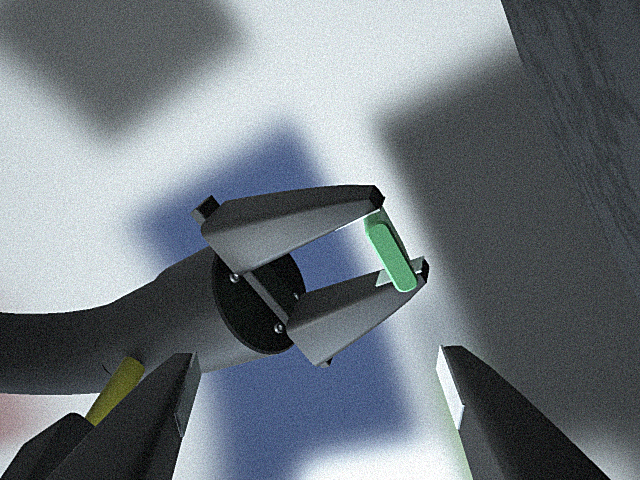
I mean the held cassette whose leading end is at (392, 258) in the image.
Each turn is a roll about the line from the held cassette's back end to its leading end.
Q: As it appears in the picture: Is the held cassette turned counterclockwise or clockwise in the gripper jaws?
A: Clockwise
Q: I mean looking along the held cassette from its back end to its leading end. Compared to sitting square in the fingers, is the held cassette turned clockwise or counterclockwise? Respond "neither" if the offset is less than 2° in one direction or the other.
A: Counterclockwise
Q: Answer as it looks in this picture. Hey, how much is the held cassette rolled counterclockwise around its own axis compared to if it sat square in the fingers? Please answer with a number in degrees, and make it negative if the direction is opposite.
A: -4
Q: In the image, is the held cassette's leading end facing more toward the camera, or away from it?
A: Toward
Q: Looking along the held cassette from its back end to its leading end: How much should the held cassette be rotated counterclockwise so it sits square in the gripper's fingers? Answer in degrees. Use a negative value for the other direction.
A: -4
